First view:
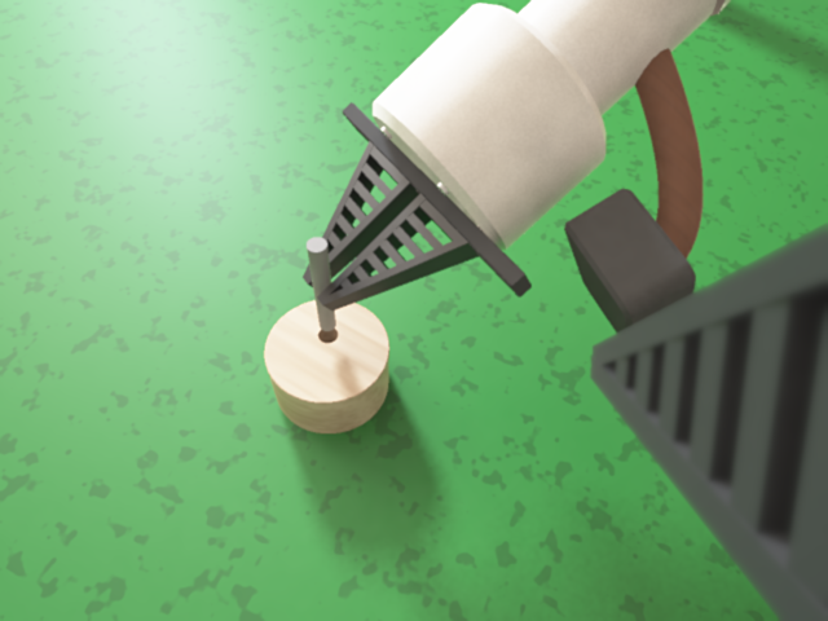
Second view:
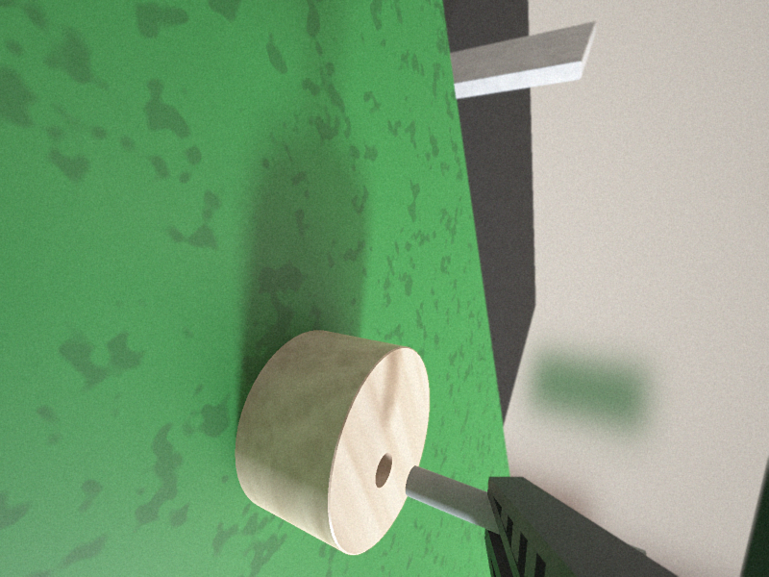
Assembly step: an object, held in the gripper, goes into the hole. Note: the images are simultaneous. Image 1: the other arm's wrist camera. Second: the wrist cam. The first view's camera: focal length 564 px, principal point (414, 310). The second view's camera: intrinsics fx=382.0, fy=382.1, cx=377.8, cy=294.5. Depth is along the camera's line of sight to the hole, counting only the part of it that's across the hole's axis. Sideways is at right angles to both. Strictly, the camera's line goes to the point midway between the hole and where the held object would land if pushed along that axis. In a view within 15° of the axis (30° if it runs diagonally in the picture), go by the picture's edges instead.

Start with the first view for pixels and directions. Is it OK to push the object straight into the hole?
Yes. It's lined up and straight, so slide it straight in.

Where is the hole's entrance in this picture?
(328, 334)

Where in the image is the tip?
(327, 324)

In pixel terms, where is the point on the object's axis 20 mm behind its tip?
(323, 293)

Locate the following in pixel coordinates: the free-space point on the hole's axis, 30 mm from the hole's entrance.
(322, 289)

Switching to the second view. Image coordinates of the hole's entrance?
(384, 469)

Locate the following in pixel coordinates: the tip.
(411, 480)

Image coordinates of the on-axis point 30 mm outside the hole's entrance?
(505, 517)

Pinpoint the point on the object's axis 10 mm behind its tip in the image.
(451, 496)

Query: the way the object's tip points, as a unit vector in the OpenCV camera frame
[-0.86, -0.11, 0.50]

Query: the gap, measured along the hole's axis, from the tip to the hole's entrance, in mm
8

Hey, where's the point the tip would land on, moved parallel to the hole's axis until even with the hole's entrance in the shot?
(383, 469)

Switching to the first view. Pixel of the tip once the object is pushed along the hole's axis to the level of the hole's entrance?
(329, 334)

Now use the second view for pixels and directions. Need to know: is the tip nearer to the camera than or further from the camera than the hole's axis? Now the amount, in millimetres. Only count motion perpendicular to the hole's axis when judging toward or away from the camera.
0 mm

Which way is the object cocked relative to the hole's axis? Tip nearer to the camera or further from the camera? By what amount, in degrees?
0 degrees
